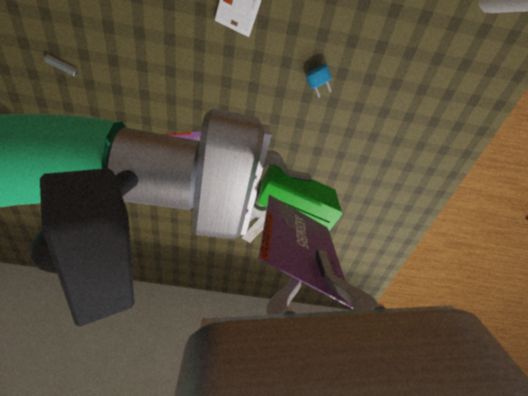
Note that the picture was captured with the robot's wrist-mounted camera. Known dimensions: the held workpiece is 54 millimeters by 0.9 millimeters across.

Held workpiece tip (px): [298, 211]
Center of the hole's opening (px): [300, 210]
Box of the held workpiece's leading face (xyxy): [270, 194, 326, 227]
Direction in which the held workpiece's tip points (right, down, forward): [0.07, -0.36, 0.93]
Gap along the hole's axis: 9.7 mm
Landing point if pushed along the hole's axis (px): [298, 204]
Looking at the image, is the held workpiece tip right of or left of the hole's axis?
Left
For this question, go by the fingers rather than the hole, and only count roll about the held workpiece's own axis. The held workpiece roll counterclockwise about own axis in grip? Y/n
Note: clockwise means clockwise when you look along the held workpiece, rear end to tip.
No
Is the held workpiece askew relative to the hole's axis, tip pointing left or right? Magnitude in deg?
Left, 1 degree
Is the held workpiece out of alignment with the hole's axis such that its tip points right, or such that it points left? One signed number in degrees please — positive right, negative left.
-1
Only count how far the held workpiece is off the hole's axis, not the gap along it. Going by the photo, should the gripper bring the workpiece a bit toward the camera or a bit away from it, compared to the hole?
A bit away from the camera, 6.0 mm.
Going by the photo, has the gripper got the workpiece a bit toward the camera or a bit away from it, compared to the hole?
A bit toward the camera, 6.0 mm.
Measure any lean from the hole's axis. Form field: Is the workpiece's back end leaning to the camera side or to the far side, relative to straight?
The back end leans 12° to the camera side.
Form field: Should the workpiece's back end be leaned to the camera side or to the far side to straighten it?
The back end should be leaned 12° to the far side.
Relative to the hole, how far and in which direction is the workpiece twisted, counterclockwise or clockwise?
It's twisted 5° clockwise.
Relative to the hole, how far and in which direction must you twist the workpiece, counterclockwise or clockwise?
Twist it 5° counterclockwise.
